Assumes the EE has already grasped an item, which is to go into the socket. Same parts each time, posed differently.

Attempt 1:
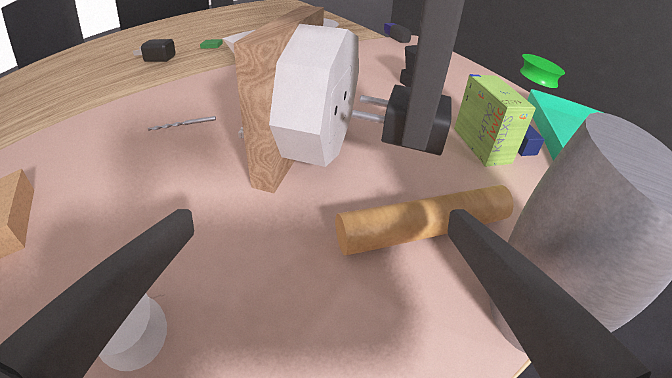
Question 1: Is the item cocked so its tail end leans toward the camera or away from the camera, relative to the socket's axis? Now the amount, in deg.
0.0 degrees
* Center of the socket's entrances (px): (340, 102)
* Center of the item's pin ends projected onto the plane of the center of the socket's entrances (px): (340, 102)

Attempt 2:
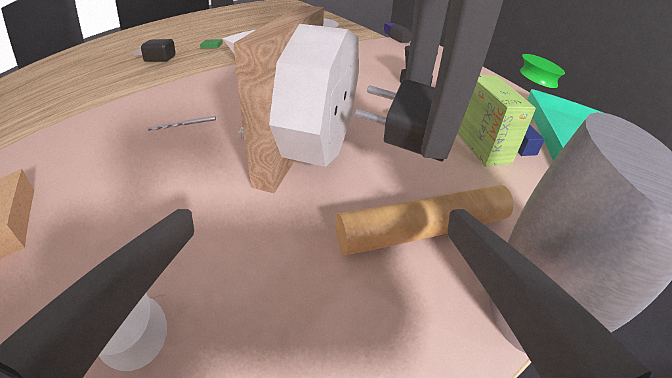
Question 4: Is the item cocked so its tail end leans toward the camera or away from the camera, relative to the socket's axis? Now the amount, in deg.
Toward, 4.9 degrees
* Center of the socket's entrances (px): (340, 102)
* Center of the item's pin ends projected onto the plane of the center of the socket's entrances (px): (339, 96)

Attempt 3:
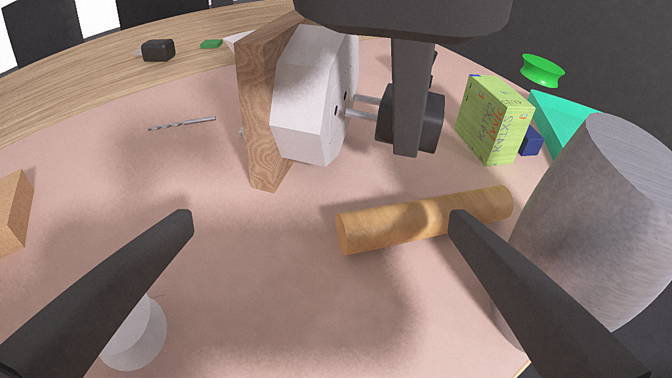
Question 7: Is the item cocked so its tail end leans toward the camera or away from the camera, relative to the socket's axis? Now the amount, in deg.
Toward, 0.2 degrees
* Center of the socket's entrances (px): (340, 102)
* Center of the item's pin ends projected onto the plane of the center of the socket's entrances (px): (340, 102)

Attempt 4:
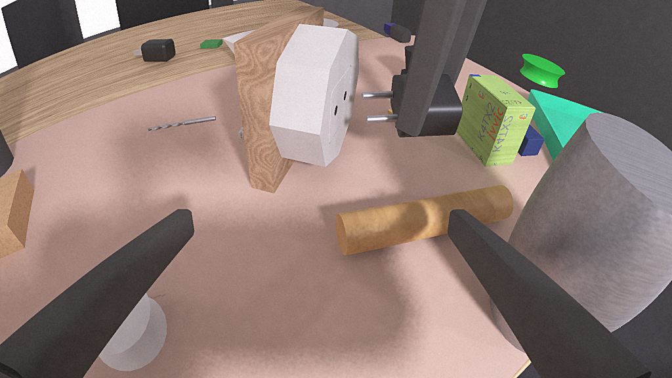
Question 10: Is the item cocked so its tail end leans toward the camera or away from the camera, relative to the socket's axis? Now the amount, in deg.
Away, 14.4 degrees
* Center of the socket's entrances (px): (340, 102)
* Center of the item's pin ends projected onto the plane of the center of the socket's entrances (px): (340, 102)

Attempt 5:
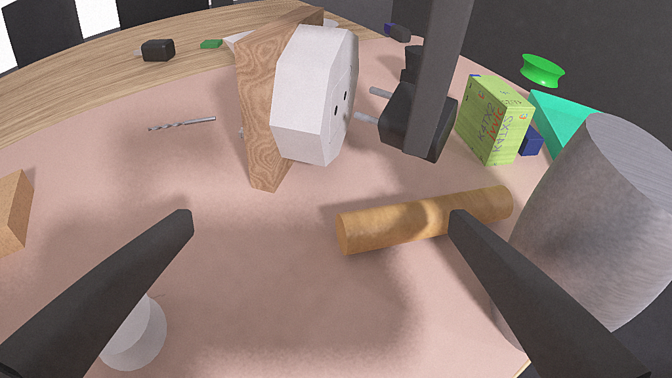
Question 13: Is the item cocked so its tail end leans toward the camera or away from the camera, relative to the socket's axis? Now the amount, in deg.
Toward, 14.2 degrees
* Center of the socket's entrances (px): (340, 102)
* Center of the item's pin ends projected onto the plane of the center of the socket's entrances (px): (343, 97)

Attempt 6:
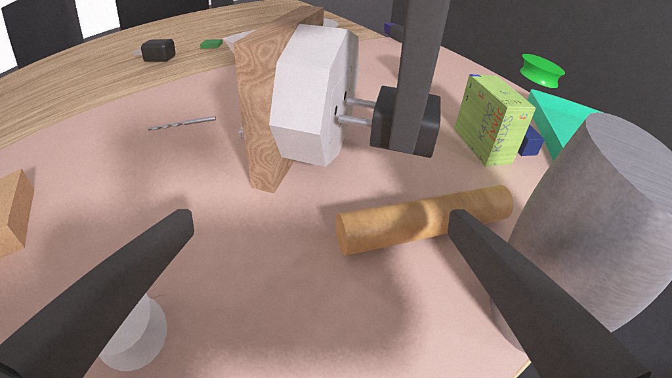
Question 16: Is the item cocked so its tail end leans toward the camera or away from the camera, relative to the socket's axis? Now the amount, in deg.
Away, 1.2 degrees
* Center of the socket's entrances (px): (340, 102)
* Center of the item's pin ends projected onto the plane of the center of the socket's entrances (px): (337, 108)
